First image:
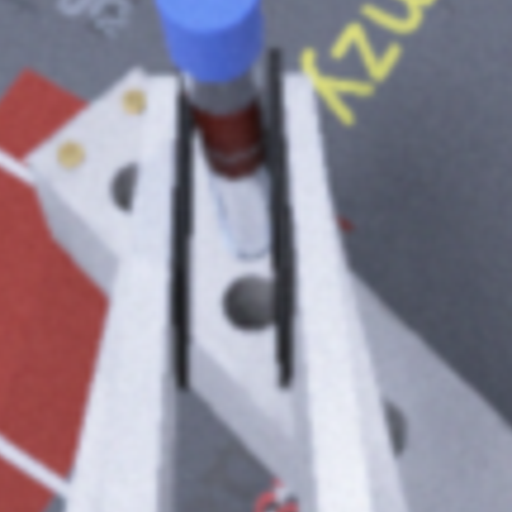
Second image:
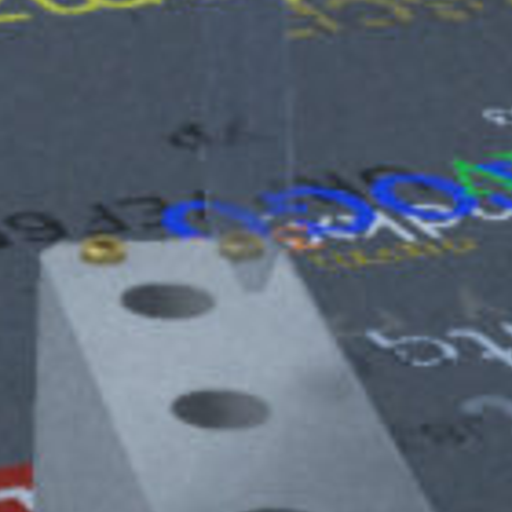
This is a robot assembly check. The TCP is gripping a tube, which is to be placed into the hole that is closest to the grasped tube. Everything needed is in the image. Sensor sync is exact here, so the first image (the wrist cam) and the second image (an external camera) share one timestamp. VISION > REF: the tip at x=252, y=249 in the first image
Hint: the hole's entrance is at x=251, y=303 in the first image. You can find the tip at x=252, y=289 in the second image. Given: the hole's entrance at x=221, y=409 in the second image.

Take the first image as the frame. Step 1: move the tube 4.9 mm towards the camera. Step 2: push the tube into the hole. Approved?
Not yet. Tilt the tube's top 4° right, pivoting on its tip. Then make that move, and push it straight in.
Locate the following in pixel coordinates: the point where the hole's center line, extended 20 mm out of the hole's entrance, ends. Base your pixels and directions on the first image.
x=254, y=259
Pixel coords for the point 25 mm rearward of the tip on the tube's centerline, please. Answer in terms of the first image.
x=241, y=188
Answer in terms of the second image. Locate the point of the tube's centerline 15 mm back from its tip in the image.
x=247, y=136
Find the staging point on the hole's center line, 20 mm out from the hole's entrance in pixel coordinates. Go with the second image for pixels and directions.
x=229, y=208
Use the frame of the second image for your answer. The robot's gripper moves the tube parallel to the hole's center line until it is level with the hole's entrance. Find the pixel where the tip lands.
x=248, y=393
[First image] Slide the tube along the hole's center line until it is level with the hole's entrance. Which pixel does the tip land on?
x=251, y=273
